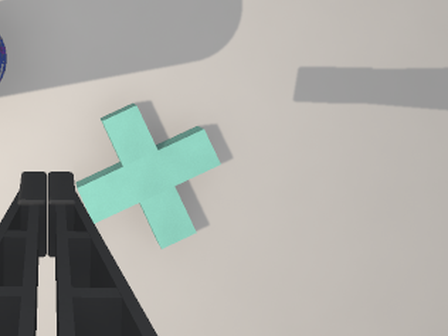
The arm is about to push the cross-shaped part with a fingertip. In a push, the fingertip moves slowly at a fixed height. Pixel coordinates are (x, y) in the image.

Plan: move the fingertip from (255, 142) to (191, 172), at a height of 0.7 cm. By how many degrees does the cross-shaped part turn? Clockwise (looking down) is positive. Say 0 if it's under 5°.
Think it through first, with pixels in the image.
In the image, it goes mostly left.
The center of mass is at (146, 173).
The push's line passes below the center of mass.
Pushing left, below the center of mass, turns it clockwise.
Answer: 10
